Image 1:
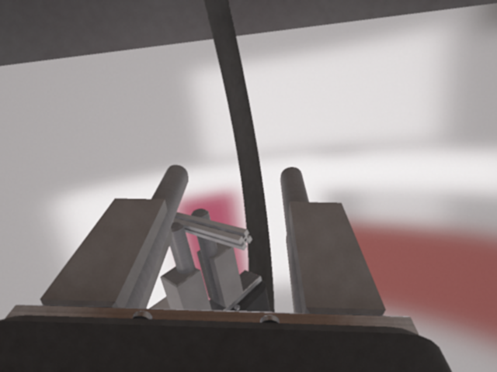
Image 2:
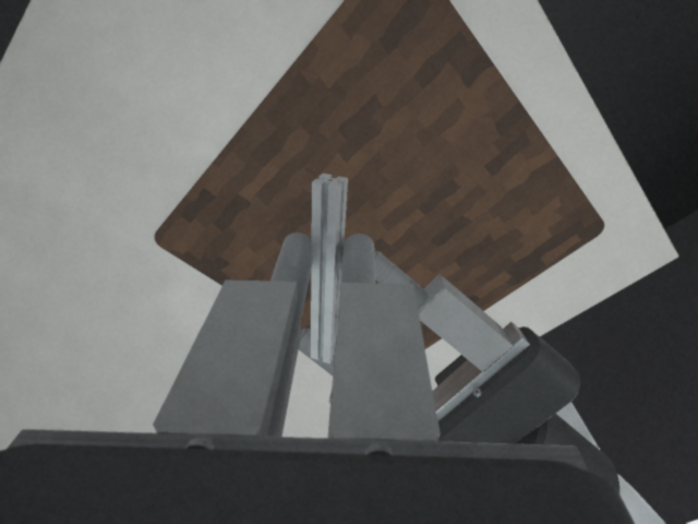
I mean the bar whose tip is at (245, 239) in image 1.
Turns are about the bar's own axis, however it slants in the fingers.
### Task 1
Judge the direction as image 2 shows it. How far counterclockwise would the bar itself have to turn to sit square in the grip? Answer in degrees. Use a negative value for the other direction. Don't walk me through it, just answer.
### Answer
17.8

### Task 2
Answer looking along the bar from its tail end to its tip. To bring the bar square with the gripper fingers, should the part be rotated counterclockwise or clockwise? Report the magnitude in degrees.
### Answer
Counterclockwise, 17.8 degrees

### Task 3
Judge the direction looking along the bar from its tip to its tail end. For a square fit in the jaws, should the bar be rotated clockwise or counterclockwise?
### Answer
Clockwise

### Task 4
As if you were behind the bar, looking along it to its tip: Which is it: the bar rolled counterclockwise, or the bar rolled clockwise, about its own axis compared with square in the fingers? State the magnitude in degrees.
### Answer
Clockwise, 17.8 degrees
